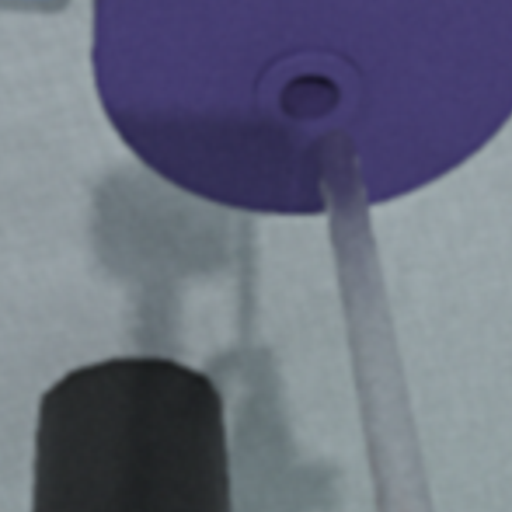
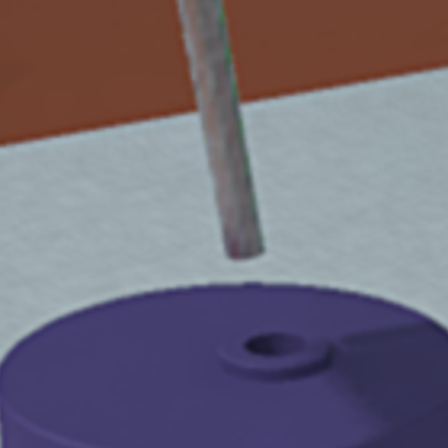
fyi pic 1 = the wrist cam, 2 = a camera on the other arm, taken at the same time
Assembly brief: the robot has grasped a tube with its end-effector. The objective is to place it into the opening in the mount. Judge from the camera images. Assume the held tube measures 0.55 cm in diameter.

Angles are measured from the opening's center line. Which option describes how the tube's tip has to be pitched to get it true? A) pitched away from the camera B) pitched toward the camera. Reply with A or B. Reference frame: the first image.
B
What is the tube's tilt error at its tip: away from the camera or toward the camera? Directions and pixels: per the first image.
The tip is off by 8° away from the camera.
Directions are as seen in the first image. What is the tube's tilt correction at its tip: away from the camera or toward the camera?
The tip needs 8° toward the camera.
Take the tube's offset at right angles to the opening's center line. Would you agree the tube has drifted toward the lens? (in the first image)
Yes
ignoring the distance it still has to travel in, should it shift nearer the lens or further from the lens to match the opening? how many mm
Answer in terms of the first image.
further from the lens, 2.9 mm
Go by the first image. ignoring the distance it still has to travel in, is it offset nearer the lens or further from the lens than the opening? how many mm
nearer the lens, 2.9 mm
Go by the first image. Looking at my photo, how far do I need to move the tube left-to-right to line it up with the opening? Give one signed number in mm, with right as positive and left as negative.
-2.3 mm
